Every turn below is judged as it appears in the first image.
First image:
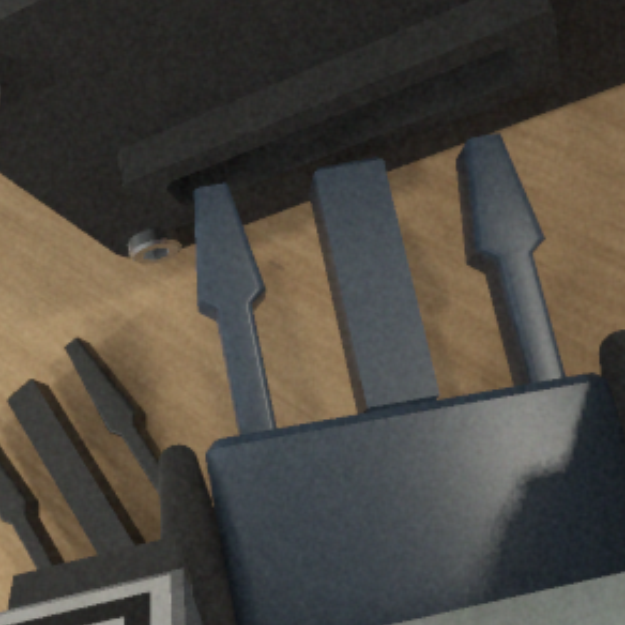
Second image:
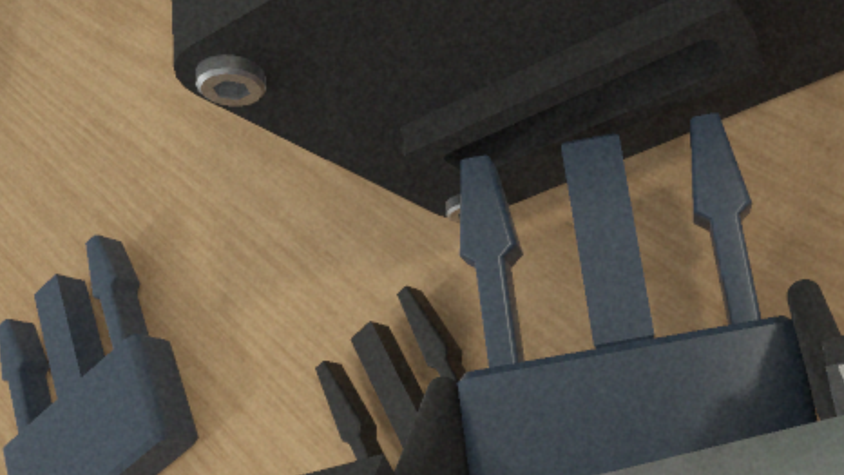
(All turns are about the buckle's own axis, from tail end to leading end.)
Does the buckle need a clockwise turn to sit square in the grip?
No

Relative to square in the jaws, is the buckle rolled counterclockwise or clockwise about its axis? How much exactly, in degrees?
Clockwise, 8°

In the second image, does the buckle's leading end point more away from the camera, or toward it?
Away
